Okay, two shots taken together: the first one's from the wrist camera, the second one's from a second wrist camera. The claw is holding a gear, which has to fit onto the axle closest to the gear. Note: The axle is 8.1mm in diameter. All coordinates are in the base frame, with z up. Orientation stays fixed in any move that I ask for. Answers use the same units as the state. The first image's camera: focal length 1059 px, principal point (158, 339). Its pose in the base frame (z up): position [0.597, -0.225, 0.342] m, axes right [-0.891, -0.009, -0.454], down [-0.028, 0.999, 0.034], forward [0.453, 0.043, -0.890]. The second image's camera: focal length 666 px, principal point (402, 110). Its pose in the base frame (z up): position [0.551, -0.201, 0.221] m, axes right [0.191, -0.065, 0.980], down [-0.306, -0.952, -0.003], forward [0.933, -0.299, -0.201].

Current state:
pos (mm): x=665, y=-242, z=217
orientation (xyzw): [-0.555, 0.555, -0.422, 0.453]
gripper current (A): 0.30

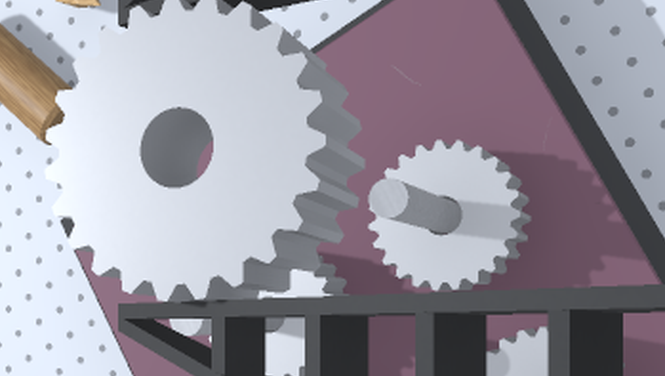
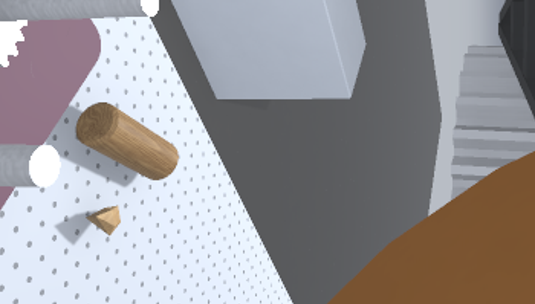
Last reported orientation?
[-0.555, 0.555, -0.422, 0.453]
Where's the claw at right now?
x=665, y=-242, z=217
